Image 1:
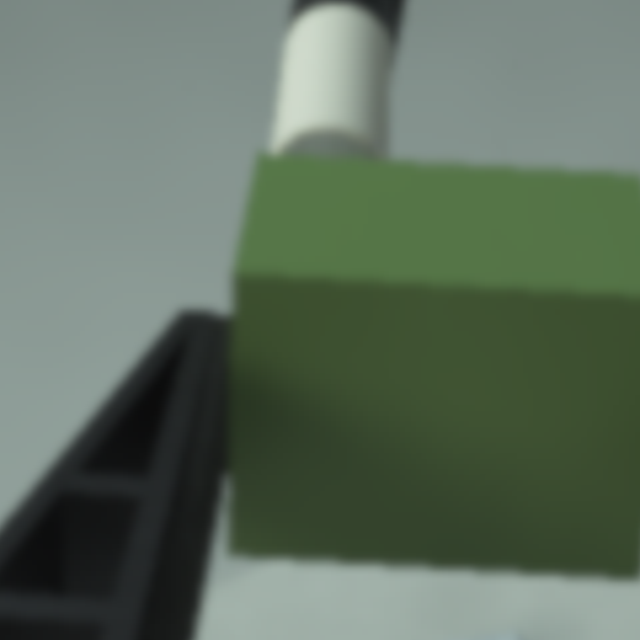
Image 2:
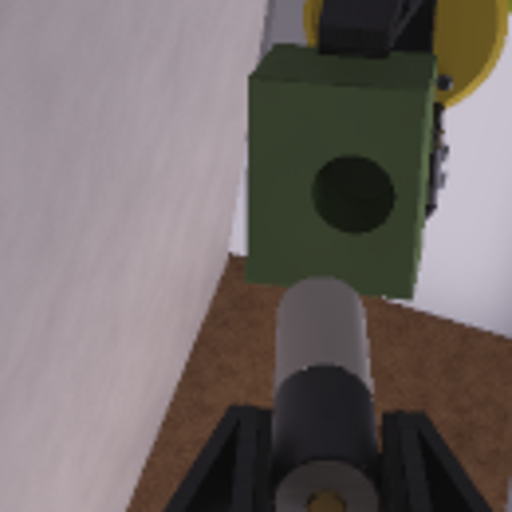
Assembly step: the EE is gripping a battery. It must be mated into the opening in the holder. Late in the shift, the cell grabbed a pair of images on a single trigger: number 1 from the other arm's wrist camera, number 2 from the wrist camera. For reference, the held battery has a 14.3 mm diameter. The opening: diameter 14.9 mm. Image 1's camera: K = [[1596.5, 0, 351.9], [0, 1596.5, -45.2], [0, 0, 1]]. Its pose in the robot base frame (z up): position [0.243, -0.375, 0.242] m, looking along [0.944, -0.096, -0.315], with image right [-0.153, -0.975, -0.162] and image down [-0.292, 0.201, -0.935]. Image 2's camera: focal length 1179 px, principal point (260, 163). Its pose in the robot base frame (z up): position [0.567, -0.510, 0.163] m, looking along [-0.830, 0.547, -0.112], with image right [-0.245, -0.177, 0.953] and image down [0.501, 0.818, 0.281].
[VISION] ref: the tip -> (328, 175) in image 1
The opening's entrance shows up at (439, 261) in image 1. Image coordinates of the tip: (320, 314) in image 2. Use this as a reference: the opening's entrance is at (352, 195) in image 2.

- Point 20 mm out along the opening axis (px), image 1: (437, 175)
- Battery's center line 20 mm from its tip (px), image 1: (336, 83)
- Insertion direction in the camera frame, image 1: [-0.04, 0.33, -0.94]
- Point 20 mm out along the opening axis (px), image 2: (337, 239)
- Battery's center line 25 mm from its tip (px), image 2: (323, 396)
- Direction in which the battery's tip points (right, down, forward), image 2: [0.03, -0.35, 0.94]
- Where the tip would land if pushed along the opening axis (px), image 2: (339, 260)
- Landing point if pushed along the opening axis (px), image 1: (318, 269)
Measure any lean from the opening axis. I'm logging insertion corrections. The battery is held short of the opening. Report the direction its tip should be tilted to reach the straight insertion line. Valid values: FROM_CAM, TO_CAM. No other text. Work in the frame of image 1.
TO_CAM
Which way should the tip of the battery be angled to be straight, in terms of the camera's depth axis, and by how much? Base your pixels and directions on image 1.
Toward the camera, 10°
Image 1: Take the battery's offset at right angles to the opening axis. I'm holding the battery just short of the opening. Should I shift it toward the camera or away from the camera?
I should shift it toward the camera.
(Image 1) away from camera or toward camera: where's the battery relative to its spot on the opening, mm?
away from camera, 2 mm
